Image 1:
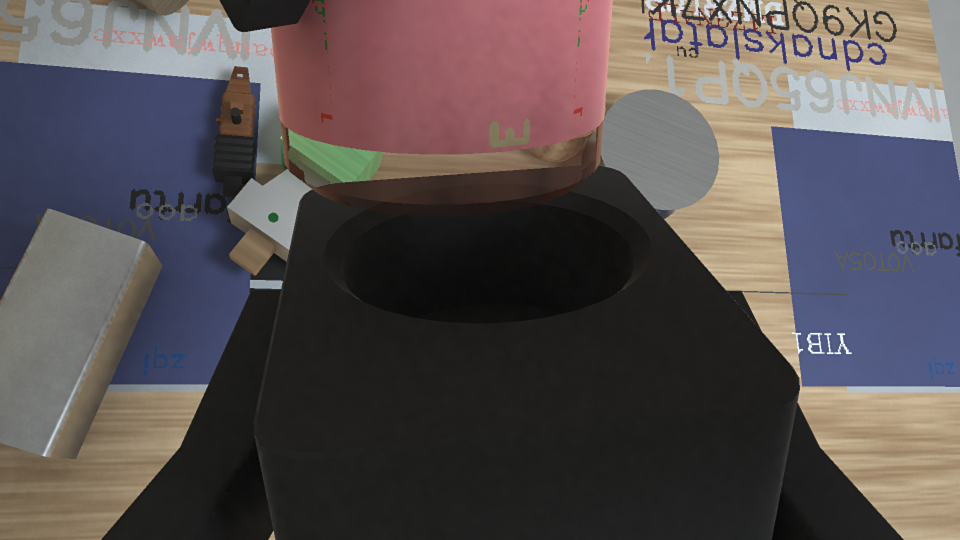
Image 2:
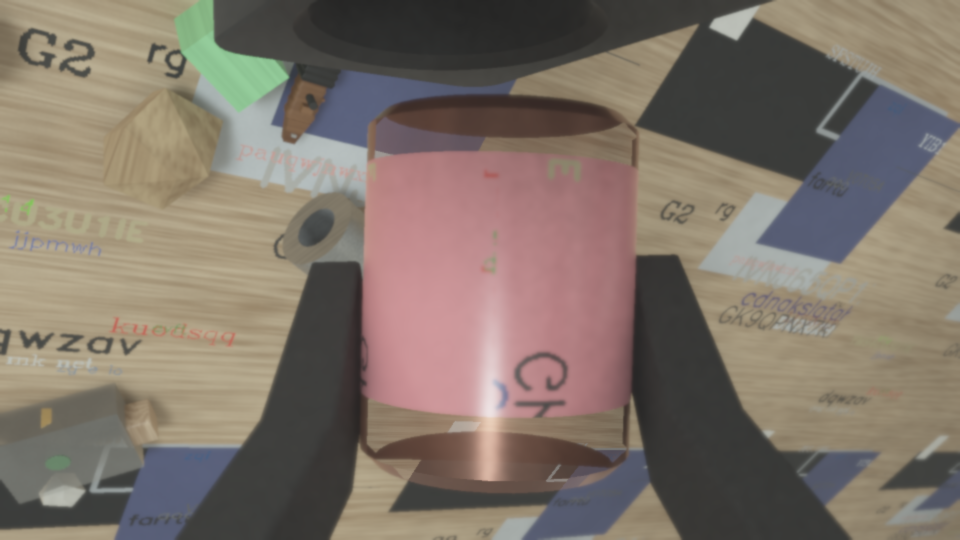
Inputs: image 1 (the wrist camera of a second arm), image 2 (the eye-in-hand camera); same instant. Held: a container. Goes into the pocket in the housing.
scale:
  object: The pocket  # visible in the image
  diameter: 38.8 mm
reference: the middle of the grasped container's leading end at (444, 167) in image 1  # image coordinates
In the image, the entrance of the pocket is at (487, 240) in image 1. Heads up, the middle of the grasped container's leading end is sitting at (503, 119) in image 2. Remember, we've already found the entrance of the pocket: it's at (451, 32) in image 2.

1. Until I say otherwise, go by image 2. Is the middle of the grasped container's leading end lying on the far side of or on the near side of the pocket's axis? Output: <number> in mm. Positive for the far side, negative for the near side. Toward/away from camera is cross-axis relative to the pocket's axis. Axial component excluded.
0
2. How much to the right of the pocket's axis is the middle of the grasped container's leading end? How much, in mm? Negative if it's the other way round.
7
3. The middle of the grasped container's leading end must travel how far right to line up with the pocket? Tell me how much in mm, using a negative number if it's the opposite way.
-7
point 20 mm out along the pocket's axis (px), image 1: (482, 90)
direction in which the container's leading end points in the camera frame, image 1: [-0.01, 0.91, 0.42]
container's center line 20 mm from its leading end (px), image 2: (499, 263)
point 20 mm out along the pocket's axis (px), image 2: (454, 177)
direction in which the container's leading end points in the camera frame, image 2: [0.03, -1.00, -0.01]
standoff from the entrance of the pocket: 12 mm
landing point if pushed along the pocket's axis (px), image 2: (501, 31)
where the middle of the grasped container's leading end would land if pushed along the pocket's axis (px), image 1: (448, 257)
